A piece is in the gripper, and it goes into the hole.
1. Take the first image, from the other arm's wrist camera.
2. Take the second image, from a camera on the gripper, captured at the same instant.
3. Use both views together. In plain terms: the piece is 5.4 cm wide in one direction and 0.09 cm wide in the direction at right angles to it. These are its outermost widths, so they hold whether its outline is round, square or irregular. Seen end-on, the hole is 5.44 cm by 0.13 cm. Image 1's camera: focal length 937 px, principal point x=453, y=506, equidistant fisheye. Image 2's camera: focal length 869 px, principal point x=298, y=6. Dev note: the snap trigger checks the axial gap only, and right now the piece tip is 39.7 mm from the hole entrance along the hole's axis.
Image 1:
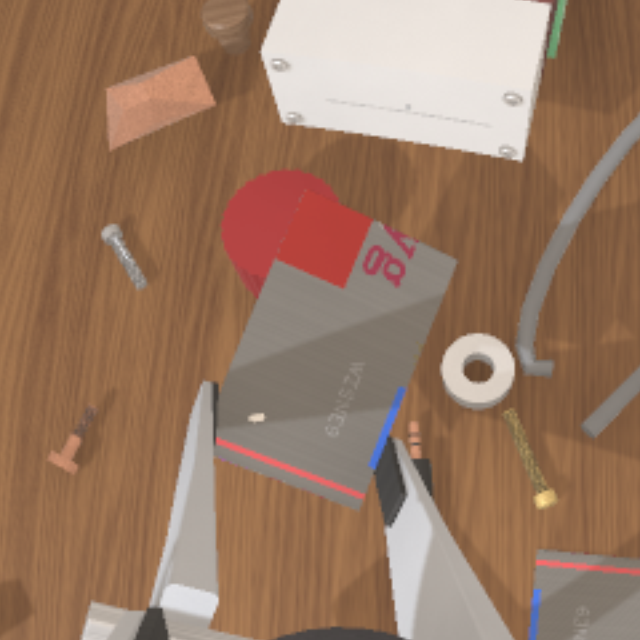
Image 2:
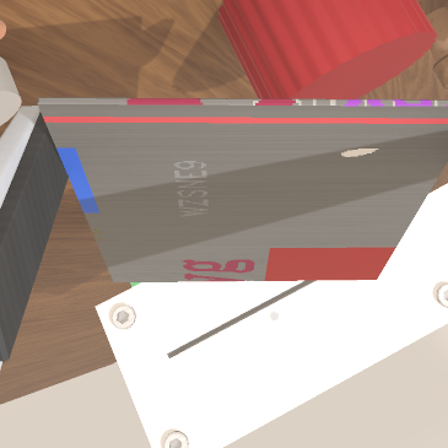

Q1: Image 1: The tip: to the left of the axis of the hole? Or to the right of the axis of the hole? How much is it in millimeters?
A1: 2 mm right

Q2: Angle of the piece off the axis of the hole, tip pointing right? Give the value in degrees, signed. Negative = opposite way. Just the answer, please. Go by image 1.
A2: 8

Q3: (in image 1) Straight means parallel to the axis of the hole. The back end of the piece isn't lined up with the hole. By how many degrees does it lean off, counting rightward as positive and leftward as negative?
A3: -8°

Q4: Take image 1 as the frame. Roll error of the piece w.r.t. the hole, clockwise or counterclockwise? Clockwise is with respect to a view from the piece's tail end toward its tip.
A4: clockwise

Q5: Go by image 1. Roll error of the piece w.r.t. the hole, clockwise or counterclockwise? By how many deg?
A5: 26° clockwise

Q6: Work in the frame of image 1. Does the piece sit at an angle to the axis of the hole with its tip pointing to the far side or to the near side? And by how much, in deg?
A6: 10° to the near side

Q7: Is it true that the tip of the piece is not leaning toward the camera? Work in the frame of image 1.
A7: No

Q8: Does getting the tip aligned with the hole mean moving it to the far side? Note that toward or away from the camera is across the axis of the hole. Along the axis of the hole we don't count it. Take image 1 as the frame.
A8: no

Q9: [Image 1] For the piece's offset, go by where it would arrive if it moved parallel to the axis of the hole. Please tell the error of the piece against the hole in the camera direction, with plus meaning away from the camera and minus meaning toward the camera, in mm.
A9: +5 mm
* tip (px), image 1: x=383, y=224
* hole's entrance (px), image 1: x=408, y=112
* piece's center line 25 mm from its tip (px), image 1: x=353, y=296
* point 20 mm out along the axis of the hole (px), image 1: x=394, y=163
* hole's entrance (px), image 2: x=268, y=302
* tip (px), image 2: x=246, y=279
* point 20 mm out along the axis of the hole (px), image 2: x=264, y=301
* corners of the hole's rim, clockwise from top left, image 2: x=170, y=351, x=360, y=250, x=363, y=255, x=172, y=357
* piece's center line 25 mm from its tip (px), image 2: x=250, y=244
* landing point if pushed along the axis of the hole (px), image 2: x=257, y=286
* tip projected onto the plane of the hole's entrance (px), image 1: x=411, y=120

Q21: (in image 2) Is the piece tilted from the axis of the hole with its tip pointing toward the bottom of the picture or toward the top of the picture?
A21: down

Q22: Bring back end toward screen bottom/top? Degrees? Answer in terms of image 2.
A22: Toward screen bottom, 12°

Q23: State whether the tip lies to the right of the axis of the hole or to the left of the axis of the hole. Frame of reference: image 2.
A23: left
